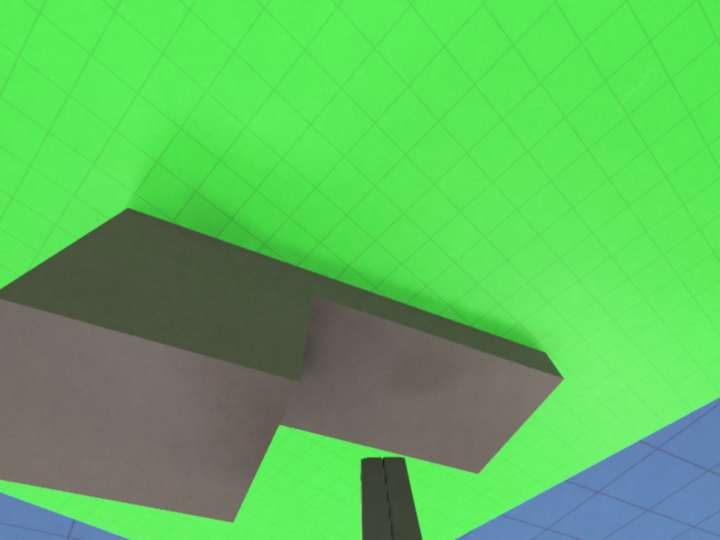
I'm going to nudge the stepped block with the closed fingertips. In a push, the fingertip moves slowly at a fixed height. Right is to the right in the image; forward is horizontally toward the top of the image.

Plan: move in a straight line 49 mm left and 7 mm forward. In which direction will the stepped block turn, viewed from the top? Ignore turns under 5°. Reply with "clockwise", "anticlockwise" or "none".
clockwise

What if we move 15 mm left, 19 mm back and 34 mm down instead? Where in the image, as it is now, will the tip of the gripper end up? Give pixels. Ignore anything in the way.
[338, 419]

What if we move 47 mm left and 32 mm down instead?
[250, 389]
